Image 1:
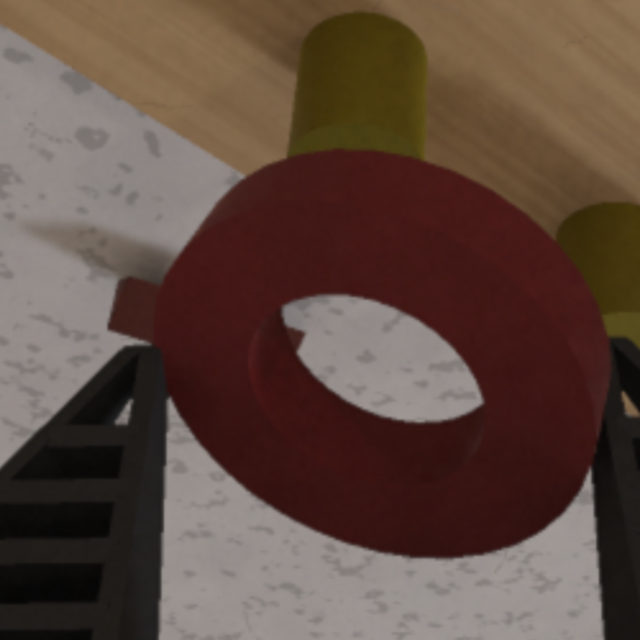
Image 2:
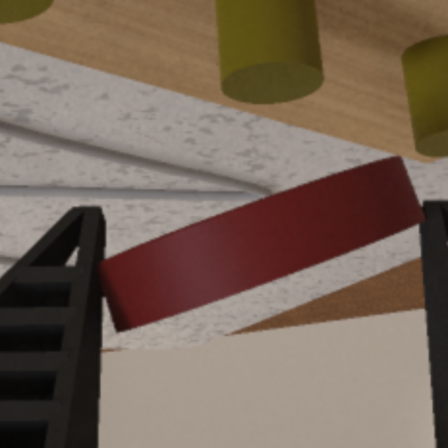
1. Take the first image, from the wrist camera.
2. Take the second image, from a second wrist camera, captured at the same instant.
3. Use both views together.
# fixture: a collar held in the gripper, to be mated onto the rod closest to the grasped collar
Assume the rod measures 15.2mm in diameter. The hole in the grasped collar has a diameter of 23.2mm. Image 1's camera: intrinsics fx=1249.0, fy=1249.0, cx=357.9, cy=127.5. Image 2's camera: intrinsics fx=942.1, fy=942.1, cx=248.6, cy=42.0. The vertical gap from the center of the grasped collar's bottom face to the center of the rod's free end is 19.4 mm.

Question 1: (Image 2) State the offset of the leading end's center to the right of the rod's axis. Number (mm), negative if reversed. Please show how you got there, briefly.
Leading end at (249, 210), rod at (272, 84)
Gap along the axis ≈ 19.4 mm
Pushed straight on, it lands at (240, 79)
Its miss has a component of 31.8 px to the left
Scale that way ≈ 6.9 px/mm
Offset = 31.8 / 6.9 = 4.6 mm
=> -4.6
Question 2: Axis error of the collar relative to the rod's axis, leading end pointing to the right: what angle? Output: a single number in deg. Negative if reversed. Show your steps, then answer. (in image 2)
Leading end at (249, 210)
10 mm back along its center line: (275, 282)
If it were straight, that would be at (255, 285)
The difference has a component of 19.6 px to the right
At about 7.62 px/mm, that's 19.6 / 7.62 = 2.6 mm
Its rear end leans asin(2.6 / 10) = 15° that way, so its leading end points to the left
=> -15
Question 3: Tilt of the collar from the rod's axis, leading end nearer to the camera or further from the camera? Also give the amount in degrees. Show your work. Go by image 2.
If it were straight, the collar would be seen about 74° from end-on
It's seen about 88° from end-on
Its rear end leans 88 - 74 = 14° further from the camera, so its leading end points nearer to the camera
=> Nearer, 14 degrees
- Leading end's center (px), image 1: (391, 333)
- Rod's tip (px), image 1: (355, 171)
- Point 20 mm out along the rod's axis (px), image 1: (343, 323)
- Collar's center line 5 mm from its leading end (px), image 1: (376, 366)
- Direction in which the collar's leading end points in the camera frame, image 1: [0.32, -0.51, 0.80]
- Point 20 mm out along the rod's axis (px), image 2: (284, 217)
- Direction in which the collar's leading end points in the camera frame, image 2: [-0.33, -0.92, 0.20]
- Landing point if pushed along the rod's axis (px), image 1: (397, 186)
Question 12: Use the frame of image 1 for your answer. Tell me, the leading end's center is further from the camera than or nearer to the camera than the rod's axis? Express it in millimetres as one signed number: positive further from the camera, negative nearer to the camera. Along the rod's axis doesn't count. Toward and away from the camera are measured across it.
2.1
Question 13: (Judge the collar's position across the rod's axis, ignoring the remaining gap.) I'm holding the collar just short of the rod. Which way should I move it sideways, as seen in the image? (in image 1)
Left.
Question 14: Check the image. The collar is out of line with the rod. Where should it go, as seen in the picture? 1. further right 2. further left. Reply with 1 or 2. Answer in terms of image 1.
2
